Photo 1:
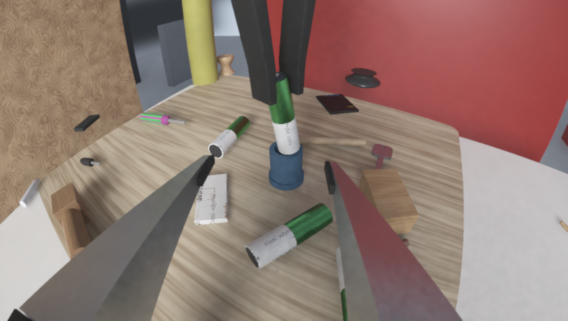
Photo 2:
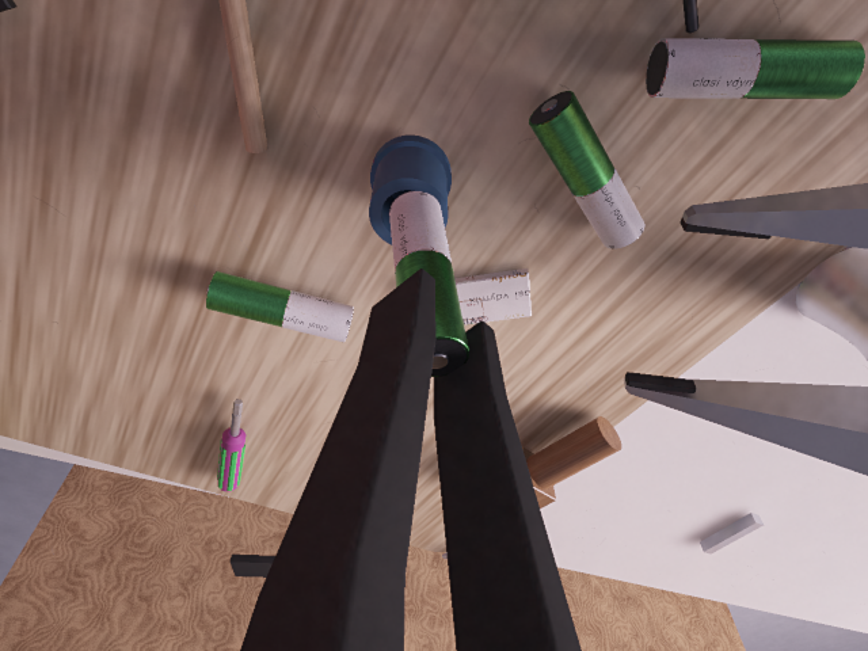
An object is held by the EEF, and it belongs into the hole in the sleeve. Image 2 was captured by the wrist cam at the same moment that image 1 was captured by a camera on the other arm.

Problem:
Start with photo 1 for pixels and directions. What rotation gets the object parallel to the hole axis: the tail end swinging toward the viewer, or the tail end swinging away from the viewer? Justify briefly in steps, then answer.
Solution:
If it were straight, the object would be seen about 56° from end-on
It's seen about 50° from end-on
Its tail end leans 56 - 50 = 6° toward the viewer, so its tip points away from the viewer
=> away
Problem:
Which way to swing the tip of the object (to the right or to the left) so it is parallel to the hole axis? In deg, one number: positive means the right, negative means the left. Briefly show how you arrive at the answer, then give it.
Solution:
Tip at (289, 147)
50 mm back along its center line: (278, 95)
If it were straight, that would be at (288, 91)
The difference has a component of 10.0 px to the left
At about 1.38 px/mm, that's 10.0 / 1.38 = 7.2 mm
Its tail end leans asin(7.2 / 50) = 8° that way, so its tip points to the right
=> -8
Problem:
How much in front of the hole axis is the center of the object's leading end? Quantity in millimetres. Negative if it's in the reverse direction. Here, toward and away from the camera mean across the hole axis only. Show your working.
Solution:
Photo 1: tip at (289, 147), hole at (286, 148)
Photo 2: tip at (415, 212), hole at (408, 215)
Let g be the gap along the axis, d the offset away from photo 1's camera, and s the offset to the right in photo 1
s ≈ 2.7 mm
In photo 1 it looks 0.9 mm out along the axis: 0.82 g + 0.57 d = 0.9
In photo 2 it looks 2.3 mm across the axis (right is positive): -1.0 d - 0.09 s = 2.3
Solving: g = 2.9 mm, d = -2.5 mm
=> 2.5
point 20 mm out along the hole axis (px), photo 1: (285, 128)
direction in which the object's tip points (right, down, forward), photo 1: [0.16, 0.71, 0.68]
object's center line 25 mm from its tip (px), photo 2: (422, 260)
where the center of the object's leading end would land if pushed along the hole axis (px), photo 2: (415, 208)
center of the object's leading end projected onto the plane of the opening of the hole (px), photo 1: (289, 150)
